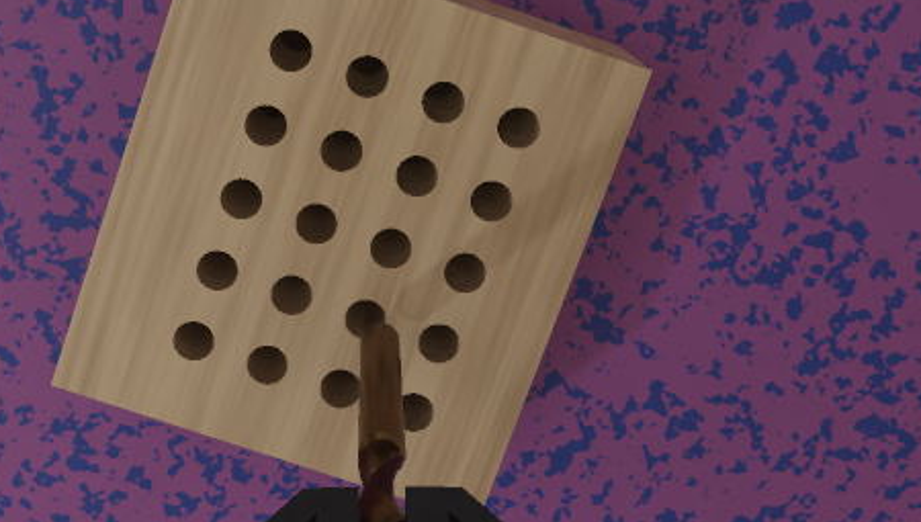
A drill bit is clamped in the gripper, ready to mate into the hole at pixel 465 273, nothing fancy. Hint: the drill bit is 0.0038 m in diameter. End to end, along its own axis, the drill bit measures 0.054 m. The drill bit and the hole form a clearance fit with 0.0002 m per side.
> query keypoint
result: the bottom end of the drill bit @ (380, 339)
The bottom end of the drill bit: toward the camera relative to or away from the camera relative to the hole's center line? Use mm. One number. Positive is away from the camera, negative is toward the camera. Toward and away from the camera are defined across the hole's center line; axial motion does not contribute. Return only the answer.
4.9

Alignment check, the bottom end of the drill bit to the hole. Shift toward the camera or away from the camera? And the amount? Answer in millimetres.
toward, 4.9 mm

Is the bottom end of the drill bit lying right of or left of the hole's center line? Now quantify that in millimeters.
left, 8.9 mm

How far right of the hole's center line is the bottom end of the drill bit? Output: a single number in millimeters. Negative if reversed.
-8.9

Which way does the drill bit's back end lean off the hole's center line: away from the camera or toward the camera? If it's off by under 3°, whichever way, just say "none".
none
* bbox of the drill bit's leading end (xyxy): [360, 321, 399, 358]
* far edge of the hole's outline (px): (467, 293)
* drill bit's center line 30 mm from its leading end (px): (382, 492)
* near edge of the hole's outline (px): (462, 253)
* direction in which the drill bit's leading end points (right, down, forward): [0.01, -0.17, 0.99]
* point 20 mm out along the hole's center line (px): (482, 351)
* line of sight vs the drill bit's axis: 21°
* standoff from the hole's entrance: 2.7 mm
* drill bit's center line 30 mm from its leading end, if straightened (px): (382, 492)
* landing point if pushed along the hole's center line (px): (379, 329)
